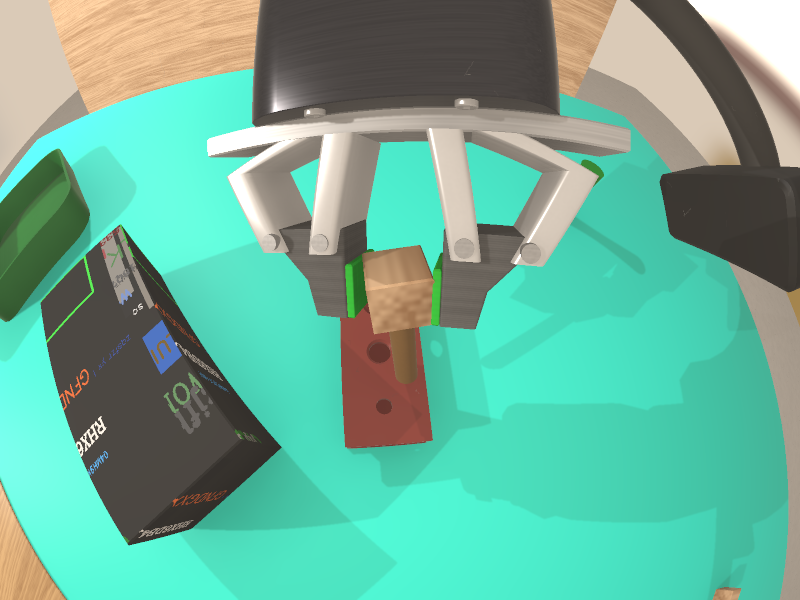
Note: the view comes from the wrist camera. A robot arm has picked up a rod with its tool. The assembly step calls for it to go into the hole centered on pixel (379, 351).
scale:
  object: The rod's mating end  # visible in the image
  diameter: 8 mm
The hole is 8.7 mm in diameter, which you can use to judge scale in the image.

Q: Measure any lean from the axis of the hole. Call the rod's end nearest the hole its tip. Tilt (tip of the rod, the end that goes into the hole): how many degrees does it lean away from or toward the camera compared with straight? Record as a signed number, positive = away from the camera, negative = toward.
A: -17°
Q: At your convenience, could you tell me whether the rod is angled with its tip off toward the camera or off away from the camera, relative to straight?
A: Toward
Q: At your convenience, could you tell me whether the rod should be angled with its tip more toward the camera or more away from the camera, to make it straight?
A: Away
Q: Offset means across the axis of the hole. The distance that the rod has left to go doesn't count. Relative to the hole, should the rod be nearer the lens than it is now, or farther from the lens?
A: Farther
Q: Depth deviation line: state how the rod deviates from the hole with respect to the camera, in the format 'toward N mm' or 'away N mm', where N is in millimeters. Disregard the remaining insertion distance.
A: toward 8.6 mm
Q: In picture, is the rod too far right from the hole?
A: Yes
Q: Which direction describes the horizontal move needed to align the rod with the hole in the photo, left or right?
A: Left
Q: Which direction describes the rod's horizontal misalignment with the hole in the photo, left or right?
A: Right
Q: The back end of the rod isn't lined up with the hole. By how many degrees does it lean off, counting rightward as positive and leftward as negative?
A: -15°
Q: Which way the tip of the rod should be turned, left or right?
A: It should be turned to the left.
